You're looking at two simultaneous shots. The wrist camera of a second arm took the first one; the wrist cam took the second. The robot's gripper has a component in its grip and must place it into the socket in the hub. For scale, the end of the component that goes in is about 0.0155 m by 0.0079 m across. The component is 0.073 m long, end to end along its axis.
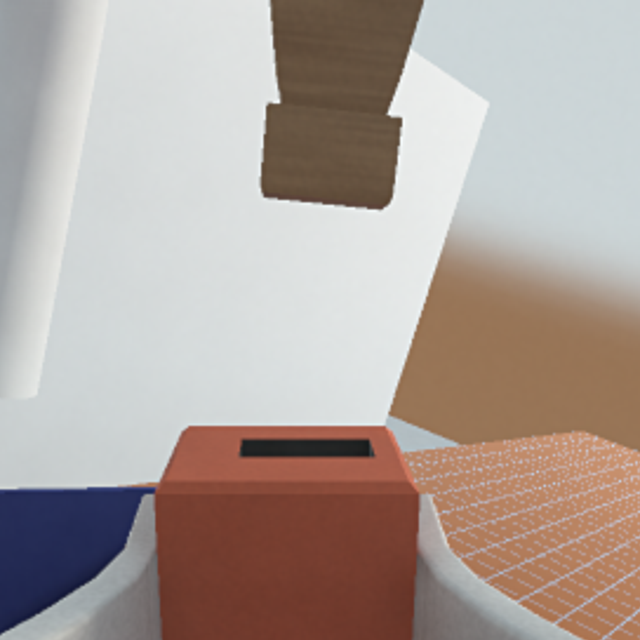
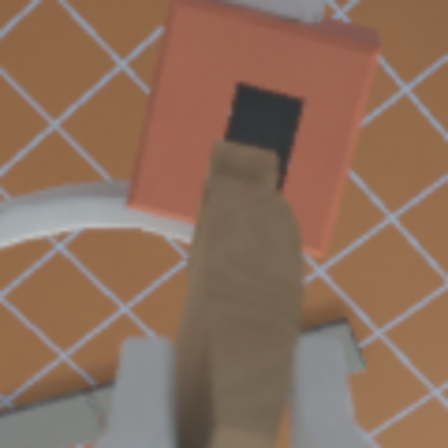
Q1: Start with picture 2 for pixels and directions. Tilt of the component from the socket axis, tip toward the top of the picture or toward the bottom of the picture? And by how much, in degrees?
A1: 7° up

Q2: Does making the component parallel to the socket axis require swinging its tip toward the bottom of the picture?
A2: yes

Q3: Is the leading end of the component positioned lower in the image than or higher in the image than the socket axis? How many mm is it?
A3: 2 mm lower

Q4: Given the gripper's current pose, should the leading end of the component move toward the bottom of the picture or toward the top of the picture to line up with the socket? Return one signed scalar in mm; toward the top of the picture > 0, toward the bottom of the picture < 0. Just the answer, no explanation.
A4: 2

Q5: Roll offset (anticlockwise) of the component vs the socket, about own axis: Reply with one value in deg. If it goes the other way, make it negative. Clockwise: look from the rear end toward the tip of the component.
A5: 1

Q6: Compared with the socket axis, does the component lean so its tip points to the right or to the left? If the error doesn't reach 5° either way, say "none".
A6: none

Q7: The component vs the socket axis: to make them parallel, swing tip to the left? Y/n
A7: no

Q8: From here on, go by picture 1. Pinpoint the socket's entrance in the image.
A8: x=306, y=447

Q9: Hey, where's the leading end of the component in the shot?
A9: x=324, y=201

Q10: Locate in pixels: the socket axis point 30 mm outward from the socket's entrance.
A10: x=308, y=206

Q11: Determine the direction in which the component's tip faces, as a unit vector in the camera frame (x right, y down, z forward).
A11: [-0.10, 0.95, 0.28]

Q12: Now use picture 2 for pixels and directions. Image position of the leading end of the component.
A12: x=231, y=203

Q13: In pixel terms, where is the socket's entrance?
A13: x=256, y=151

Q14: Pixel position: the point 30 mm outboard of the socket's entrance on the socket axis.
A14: x=244, y=190

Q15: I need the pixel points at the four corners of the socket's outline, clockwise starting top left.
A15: x=236, y=81, x=305, y=99, x=275, y=218, x=208, y=201

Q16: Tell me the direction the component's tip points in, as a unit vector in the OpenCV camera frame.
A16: [-0.03, -0.46, 0.89]

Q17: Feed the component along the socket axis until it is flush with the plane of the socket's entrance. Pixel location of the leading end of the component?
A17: x=245, y=161

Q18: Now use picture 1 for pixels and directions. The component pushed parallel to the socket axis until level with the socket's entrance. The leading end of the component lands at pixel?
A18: x=320, y=449

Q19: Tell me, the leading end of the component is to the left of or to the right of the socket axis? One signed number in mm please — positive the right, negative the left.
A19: 2

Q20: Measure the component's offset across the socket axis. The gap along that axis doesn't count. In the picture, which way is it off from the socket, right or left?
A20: right
